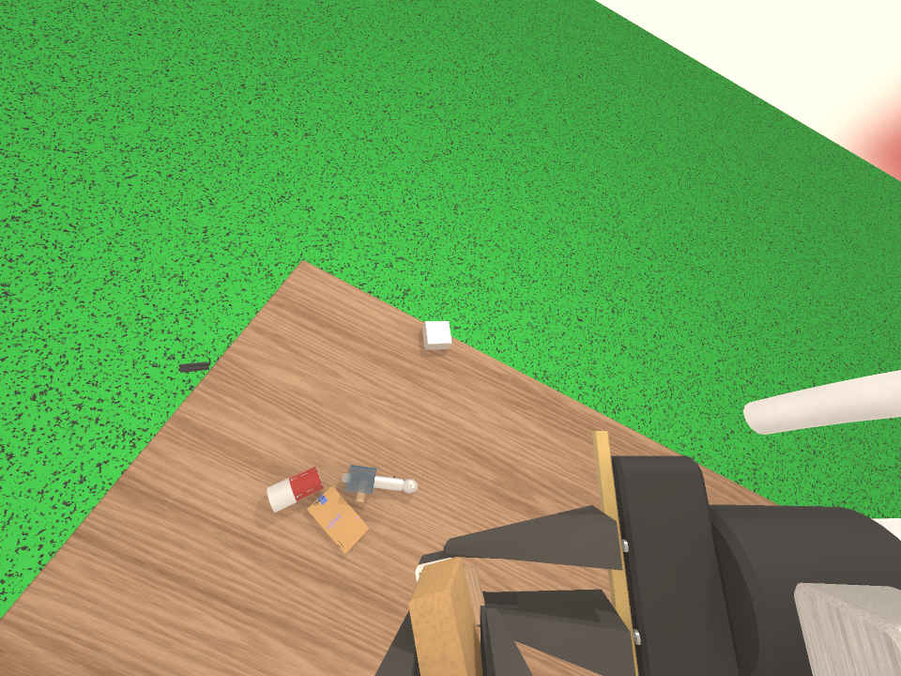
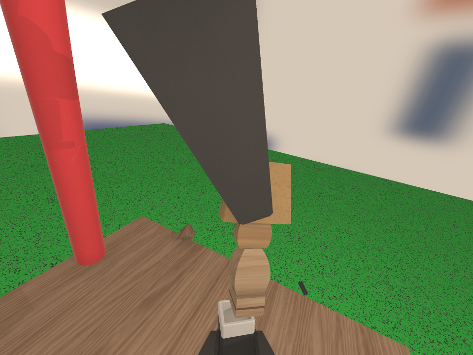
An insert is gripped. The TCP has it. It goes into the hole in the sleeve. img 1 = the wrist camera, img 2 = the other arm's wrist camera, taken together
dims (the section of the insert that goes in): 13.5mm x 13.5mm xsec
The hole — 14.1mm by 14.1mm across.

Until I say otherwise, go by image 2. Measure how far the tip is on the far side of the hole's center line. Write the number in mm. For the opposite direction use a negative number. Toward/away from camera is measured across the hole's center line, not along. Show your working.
Image 2: tip at [244, 306], hole at [235, 310]
Image 1: tip at [464, 586], hole at [436, 587]
Let g be the gap along the axis, d the offset away from image 2's camera, and s the offset to the right in image 2
s ≈ 4.8 mm
In image 2 it looks 1.4 mm out along the axis: 0.76 g + 0.65 d - 0.02 s = 1.4
In image 1 it looks 11.1 mm across the axis (right is positive): -0.98 d - 0.21 s = 11.1
Solving: g = 12.5 mm, d = -12.4 mm
=> -12.4

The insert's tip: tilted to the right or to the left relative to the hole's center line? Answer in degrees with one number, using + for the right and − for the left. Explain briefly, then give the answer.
Tip at [244, 306]
30 mm back along its center line: [251, 245]
If it were straight, that would be at [246, 246]
The difference has a component of 5.2 px to the right
At about 2.12 px/mm, that's 5.2 / 2.12 = 2.5 mm
Its back end leans asin(2.5 / 30) = 5° that way, so its tip points to the left
=> -5

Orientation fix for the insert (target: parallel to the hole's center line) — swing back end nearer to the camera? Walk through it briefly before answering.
If it were straight, the insert would be seen about 50° from end-on
It's seen about 55° from end-on
Its back end leans 55 - 50 = 5° further from the camera, so its tip points nearer to the camera
=> yes

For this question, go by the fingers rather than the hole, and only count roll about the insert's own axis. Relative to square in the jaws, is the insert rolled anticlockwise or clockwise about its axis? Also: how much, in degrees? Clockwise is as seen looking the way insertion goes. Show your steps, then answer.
Across its tip, its midline runs from [231, 307] to [257, 305]
Square in the fingers, that would run from [231, 305] to [258, 307]
So it's rolled about 14° anticlockwise
=> anticlockwise, 14°

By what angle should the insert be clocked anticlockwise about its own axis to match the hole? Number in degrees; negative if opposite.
-3

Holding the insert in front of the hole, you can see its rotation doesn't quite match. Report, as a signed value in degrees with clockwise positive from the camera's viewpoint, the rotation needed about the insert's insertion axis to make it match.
+3 degrees
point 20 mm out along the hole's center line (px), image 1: [432, 605]
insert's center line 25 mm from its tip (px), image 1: [459, 604]
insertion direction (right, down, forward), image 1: [0.05, 0.31, 0.95]
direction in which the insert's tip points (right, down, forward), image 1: [0.12, 0.38, 0.92]
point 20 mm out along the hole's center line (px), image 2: [236, 275]
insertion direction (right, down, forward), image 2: [-0.02, 1.00, 0.10]
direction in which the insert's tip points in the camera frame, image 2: [-0.10, 0.99, 0.03]
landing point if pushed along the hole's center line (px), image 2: [244, 330]
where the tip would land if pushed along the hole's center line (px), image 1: [464, 576]
